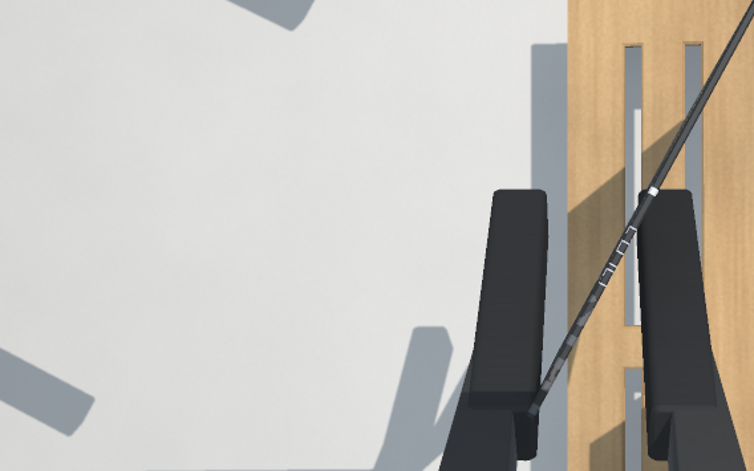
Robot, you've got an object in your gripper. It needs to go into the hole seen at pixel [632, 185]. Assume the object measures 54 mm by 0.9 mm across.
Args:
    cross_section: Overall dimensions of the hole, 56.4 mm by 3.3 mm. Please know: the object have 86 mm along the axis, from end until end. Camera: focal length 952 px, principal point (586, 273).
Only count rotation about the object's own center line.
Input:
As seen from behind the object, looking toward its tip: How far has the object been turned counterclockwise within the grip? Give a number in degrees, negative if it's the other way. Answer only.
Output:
-29
